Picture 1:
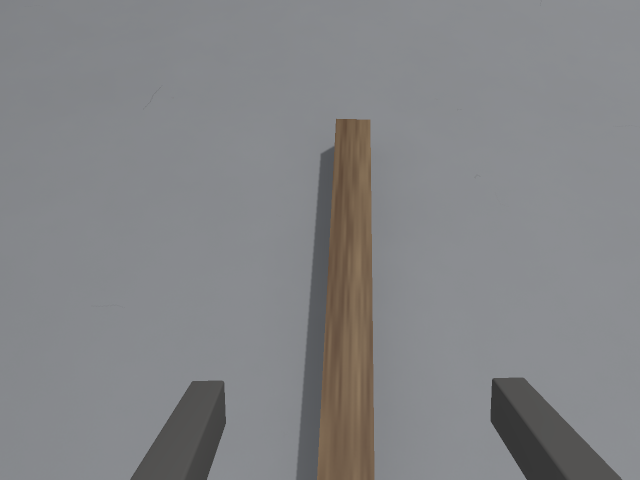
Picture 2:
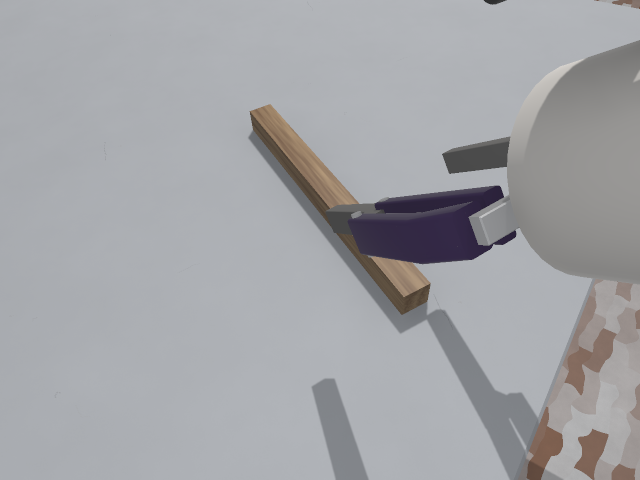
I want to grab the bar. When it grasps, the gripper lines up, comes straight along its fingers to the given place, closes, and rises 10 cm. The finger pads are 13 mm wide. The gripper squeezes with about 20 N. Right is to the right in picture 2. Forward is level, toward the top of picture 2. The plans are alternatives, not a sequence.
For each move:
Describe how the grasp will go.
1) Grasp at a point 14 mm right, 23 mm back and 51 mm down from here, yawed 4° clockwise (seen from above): The fingers miss it, and close on air.
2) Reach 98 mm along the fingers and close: It's held firmly, and lifts cleanly.
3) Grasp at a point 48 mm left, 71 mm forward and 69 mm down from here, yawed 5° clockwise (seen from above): It's held firmly, and lifts cleanly.
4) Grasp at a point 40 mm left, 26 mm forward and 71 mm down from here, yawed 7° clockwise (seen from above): It's held firmly, and lifts cleanly.
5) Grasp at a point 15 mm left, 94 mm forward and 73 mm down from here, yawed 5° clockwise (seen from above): A finger hits the bar on the way in.
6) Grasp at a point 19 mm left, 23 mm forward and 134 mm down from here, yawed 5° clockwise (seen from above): A finger hits the table on the way in.
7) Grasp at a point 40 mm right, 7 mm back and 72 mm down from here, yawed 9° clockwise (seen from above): A finger hits the bar on the way in.
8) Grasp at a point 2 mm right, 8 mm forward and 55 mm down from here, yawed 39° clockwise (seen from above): The fingers miss it, and close on air.
